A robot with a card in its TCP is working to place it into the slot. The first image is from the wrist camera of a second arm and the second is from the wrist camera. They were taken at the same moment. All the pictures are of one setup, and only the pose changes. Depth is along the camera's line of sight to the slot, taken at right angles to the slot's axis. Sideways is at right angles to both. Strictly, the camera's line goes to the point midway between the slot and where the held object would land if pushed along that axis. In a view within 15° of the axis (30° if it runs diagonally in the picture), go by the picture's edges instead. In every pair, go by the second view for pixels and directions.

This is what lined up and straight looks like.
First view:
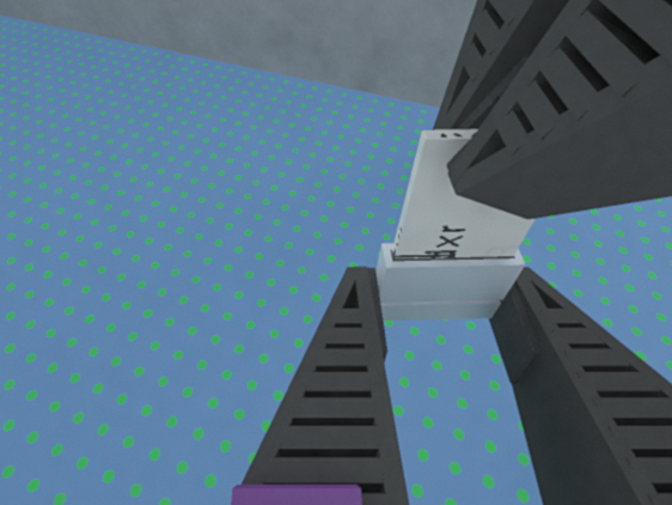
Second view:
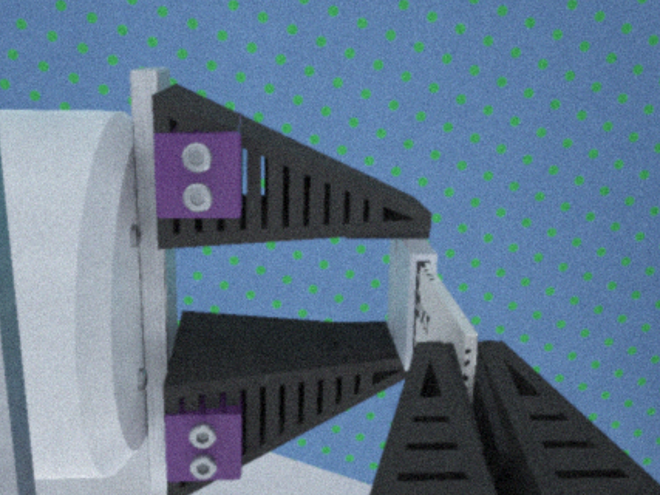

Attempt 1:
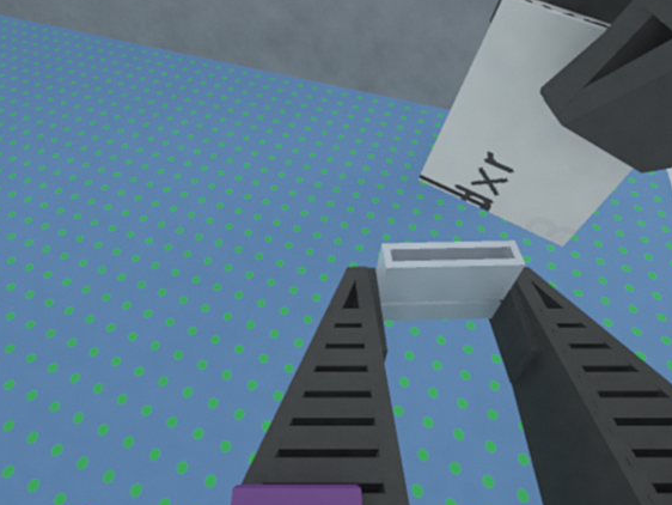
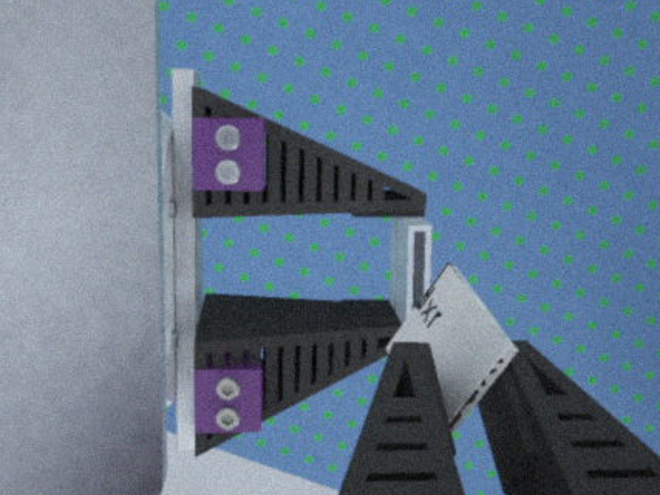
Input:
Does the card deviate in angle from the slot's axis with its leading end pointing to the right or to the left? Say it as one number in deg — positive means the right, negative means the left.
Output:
-2

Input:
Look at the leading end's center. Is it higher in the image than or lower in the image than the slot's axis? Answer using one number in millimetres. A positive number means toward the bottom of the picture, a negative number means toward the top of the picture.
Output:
0

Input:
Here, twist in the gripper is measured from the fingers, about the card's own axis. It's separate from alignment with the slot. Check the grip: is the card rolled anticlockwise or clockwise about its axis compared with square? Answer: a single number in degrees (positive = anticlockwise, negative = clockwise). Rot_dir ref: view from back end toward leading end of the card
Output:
-31

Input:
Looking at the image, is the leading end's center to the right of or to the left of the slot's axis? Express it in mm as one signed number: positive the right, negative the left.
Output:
-4

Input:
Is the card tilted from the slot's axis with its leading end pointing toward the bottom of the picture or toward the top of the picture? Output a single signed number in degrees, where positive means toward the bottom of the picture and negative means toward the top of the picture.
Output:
-9
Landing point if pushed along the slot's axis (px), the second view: (400, 279)
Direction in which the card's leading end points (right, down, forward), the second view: [-0.04, -0.31, 0.95]
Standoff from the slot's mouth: 20 mm

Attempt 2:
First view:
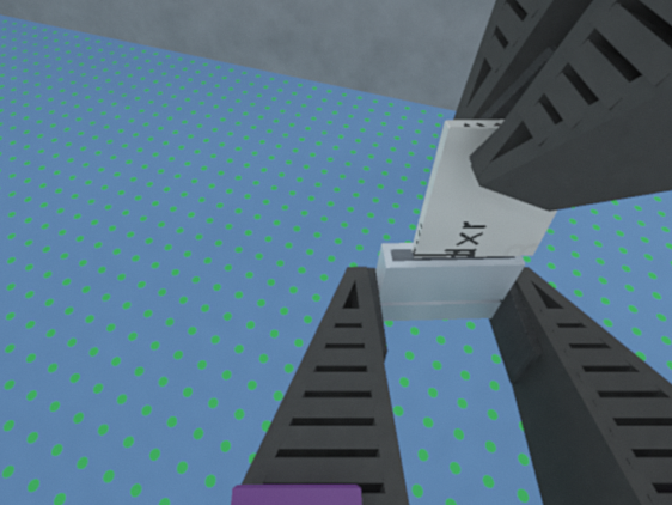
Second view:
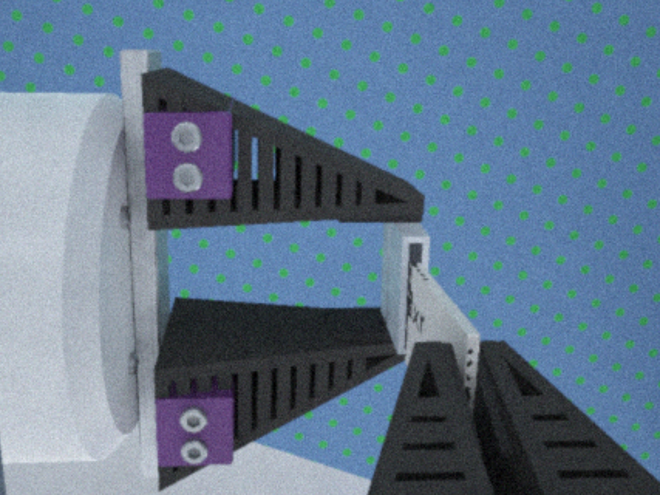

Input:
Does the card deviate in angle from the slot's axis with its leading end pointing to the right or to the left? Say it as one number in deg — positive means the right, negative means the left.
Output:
-3

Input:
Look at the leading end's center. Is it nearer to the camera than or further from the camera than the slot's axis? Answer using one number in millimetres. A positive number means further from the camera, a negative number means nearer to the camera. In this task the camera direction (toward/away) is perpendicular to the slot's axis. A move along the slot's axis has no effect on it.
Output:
3

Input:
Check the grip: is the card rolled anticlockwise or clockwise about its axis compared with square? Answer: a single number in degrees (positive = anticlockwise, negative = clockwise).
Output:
0

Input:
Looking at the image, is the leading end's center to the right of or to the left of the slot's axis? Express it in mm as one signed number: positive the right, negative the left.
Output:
-2

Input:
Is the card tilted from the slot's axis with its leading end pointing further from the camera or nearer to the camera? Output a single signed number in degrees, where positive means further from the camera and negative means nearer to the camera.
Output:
-2
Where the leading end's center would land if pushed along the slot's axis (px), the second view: (412, 313)
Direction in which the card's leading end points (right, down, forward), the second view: [-0.08, -0.25, 0.96]
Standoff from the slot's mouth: 0 mm

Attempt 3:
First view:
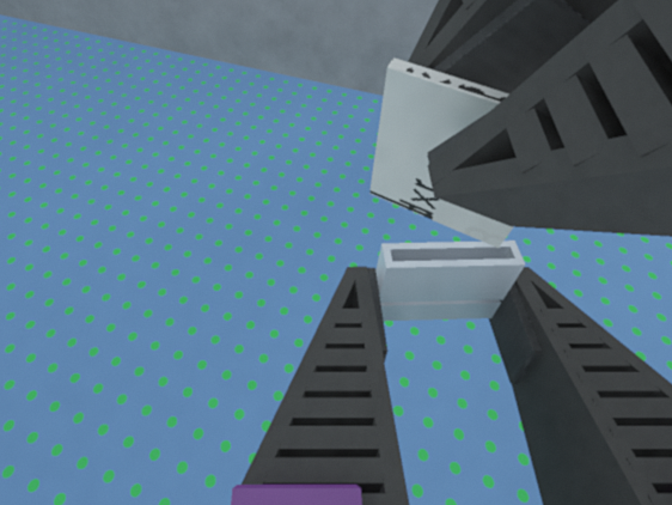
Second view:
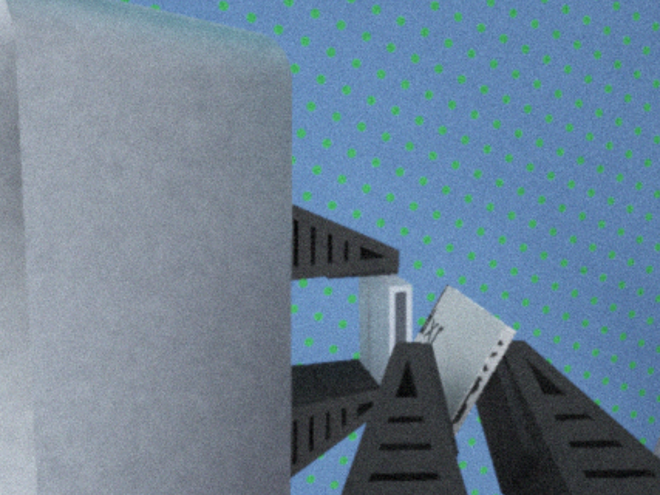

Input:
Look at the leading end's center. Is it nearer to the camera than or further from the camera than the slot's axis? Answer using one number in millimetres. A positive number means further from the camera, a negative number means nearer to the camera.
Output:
-5

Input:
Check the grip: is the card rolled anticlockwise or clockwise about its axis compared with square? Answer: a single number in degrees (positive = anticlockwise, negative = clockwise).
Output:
-30

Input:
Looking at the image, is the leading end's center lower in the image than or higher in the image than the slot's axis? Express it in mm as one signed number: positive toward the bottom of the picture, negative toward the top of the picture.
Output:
-5

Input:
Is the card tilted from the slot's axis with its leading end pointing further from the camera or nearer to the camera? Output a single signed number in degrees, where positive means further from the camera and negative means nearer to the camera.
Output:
10
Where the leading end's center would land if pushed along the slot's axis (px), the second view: (400, 315)
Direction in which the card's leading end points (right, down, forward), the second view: [-0.03, -0.06, 1.00]
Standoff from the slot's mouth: 13 mm

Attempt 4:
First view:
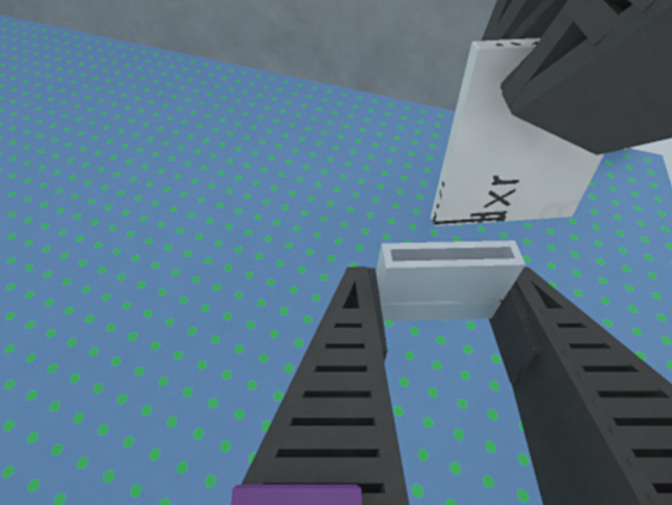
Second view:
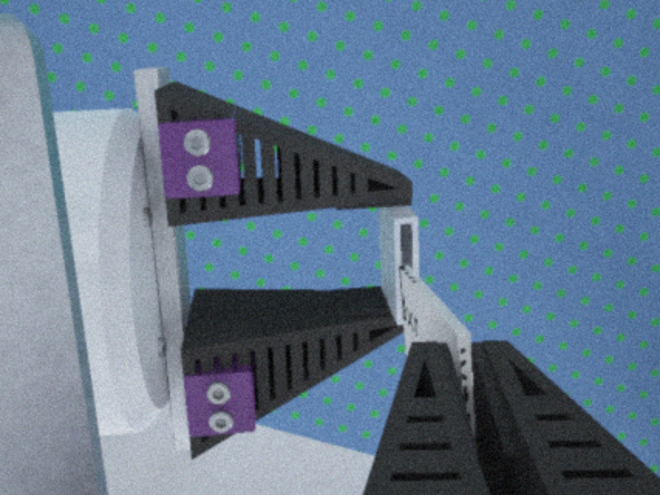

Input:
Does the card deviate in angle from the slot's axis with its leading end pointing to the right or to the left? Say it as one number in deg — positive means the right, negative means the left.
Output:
-6

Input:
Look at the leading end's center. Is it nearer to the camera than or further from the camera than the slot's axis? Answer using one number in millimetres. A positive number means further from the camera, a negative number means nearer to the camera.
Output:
2

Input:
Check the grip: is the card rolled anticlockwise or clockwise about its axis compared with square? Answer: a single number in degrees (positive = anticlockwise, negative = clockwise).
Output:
7

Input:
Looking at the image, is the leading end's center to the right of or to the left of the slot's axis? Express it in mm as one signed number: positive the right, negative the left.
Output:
-5
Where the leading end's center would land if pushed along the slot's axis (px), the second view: (393, 287)
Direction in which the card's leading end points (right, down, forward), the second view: [-0.11, -0.23, 0.97]
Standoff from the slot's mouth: 16 mm
